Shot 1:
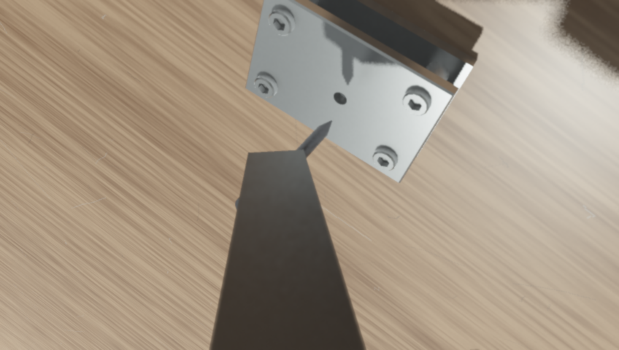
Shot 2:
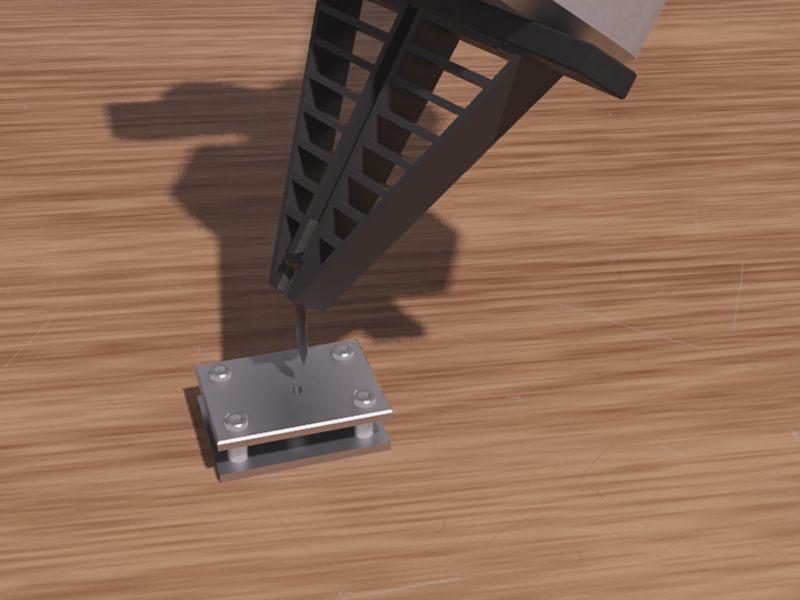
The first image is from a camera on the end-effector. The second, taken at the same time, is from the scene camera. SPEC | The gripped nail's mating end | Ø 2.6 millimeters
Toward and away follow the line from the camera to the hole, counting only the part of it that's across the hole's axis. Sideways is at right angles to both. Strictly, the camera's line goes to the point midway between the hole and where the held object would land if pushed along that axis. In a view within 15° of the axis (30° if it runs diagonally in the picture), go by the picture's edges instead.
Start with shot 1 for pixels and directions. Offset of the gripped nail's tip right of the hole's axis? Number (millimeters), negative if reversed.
1.6
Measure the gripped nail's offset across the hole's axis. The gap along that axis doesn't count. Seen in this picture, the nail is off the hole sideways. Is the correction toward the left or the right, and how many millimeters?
Toward the left, 1.6 mm
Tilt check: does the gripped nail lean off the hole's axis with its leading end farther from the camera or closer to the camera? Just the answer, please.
Farther
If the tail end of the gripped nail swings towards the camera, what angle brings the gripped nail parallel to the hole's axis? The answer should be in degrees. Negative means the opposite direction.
-4.1
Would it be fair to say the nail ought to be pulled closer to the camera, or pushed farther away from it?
pushed
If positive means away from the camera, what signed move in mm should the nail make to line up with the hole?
+0.9 mm
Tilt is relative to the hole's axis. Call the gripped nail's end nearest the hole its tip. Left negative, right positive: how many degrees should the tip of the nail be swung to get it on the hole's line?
-2.3°
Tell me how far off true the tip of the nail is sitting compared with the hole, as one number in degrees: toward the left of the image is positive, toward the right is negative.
-2.3°
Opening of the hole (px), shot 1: (340, 98)
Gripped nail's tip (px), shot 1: (331, 121)
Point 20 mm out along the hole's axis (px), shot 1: (291, 156)
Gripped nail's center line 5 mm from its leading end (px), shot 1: (319, 134)
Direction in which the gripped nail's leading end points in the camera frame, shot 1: [0.50, -0.58, 0.65]
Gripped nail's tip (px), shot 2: (303, 364)
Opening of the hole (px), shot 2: (297, 389)
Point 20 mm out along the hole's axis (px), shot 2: (296, 324)
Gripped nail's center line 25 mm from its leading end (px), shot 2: (298, 275)
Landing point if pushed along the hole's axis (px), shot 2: (303, 387)
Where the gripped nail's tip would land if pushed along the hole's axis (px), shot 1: (347, 101)
